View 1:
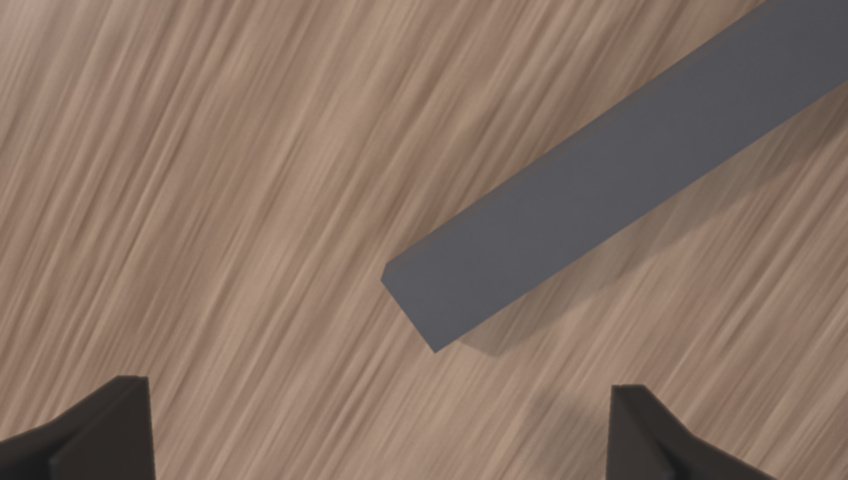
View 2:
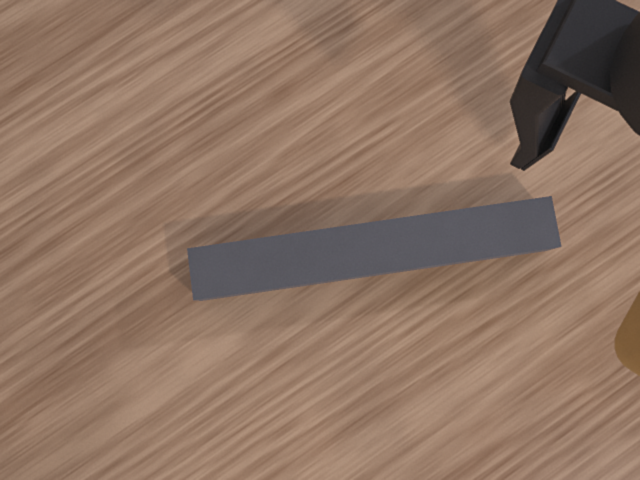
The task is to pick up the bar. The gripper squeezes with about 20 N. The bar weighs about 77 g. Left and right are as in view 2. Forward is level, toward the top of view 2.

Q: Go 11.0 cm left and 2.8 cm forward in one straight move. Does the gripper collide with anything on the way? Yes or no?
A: No
